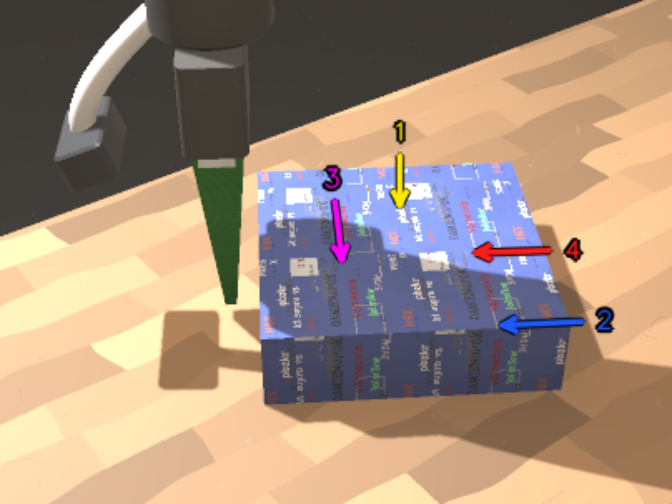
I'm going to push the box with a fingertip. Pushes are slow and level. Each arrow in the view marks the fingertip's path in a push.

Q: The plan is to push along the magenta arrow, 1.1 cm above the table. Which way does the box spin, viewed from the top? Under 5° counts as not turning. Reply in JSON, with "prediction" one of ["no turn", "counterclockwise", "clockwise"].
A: {"prediction": "counterclockwise"}

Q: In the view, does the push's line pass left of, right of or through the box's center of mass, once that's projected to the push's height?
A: Left of it

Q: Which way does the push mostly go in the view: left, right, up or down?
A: down

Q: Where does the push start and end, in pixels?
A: From [334, 201] to [341, 259]
